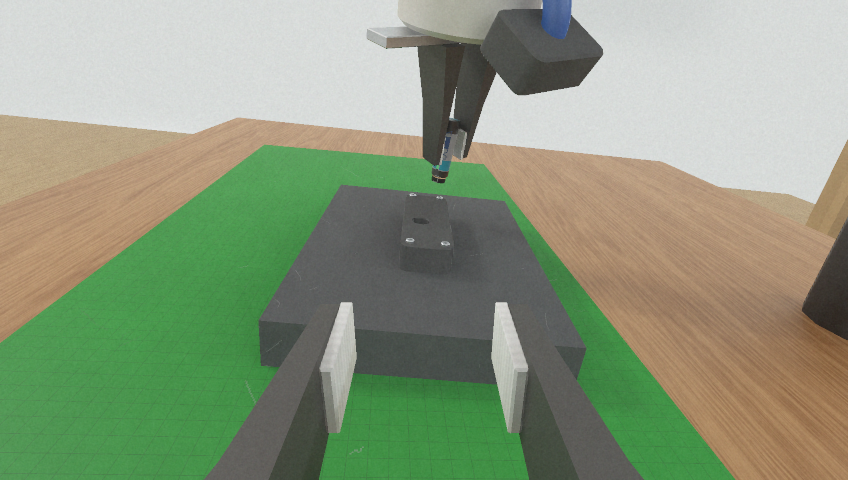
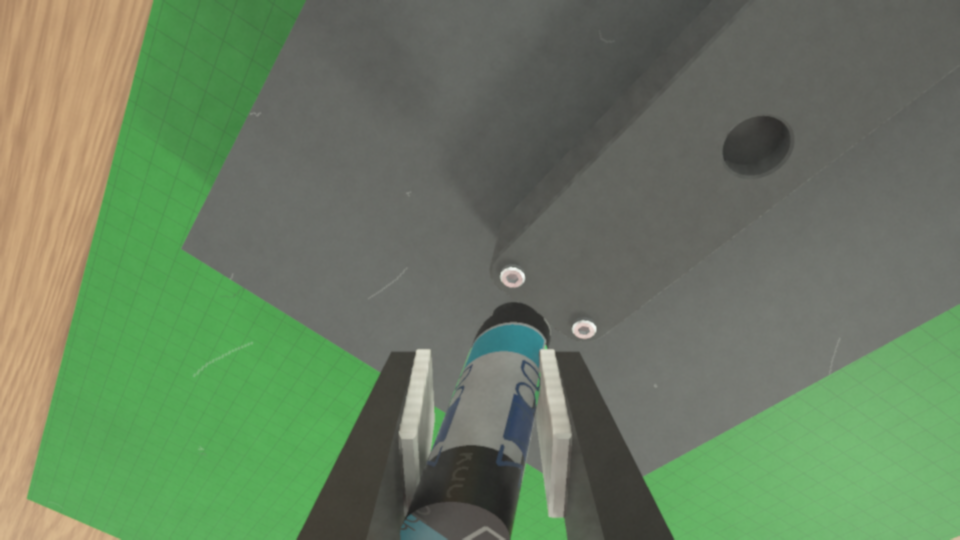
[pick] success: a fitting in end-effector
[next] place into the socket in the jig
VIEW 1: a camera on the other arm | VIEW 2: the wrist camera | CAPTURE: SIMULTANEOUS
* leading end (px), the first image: (438, 181)
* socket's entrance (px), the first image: (421, 220)
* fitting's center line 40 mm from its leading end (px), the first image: (449, 128)
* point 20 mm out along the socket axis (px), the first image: (424, 191)
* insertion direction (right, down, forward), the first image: [-0.11, 0.91, 0.40]
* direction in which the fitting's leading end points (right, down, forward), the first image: [-0.20, 0.90, 0.38]
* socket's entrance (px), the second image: (756, 147)
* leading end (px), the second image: (516, 323)
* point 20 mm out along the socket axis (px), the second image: (792, 200)
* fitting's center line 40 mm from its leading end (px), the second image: (465, 497)
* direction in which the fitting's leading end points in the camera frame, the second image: [0.22, -0.51, 0.83]
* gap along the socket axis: 14 mm
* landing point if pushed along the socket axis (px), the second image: (523, 281)
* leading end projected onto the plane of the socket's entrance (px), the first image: (435, 198)
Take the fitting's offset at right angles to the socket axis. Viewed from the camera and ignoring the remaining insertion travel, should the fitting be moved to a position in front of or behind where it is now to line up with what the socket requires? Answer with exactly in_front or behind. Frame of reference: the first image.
in_front
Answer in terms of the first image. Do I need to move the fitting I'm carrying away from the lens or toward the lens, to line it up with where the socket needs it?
I need to move it toward the lens.
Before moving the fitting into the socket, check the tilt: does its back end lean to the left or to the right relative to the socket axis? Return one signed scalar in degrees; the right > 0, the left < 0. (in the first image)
+6
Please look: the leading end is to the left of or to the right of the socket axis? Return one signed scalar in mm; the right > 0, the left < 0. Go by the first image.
+9
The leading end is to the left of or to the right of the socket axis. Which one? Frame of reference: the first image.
right
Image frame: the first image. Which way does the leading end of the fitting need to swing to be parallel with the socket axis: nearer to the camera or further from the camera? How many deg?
further, 1 degree
